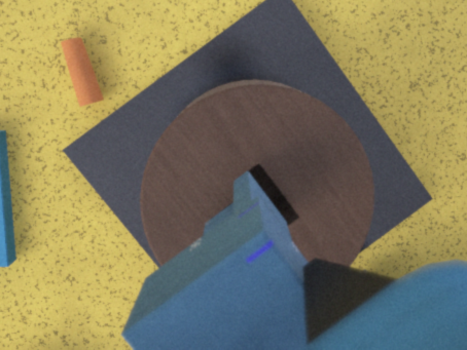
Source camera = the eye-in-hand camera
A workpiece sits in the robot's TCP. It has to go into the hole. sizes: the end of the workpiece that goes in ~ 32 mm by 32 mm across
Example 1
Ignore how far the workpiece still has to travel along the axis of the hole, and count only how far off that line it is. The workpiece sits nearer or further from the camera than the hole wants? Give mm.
Nearer, 1.1 mm.
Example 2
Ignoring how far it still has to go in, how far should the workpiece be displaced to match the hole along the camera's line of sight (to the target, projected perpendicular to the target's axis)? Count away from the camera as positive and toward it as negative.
+1.1 mm
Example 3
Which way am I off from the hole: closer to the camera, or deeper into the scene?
Closer to the camera.
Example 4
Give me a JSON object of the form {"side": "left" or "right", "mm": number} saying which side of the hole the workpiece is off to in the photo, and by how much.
{"side": "left", "mm": 5.5}
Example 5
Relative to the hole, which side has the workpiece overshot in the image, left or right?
Left
